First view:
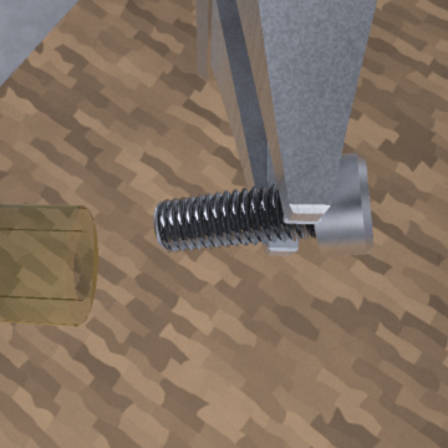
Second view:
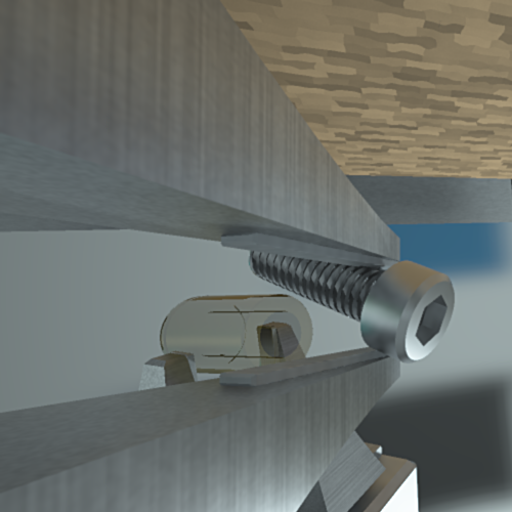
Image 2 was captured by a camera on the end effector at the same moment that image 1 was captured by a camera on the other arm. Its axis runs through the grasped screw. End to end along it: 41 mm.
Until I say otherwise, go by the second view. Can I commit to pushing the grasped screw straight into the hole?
No. Tilt the grasped screw's tail end 21 degrees toward the top of the picture and 2 degrees further from the camera, pivoting on its leading end. Shift the grasped screw 19.2 mm toward the bottom of the picture and 12.9 mm further from the camera. Then slide it straight in.
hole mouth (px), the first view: [84, 265]
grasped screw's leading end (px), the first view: [164, 226]
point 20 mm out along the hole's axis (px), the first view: [197, 269]
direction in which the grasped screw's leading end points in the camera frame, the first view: [-0.89, 0.09, 0.45]
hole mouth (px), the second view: [282, 334]
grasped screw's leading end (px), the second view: [273, 254]
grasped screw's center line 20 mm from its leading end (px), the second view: [345, 284]
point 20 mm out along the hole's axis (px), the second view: [348, 334]
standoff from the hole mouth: 12.0 mm
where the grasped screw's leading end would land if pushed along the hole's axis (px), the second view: [230, 256]
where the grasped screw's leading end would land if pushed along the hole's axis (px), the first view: [111, 225]
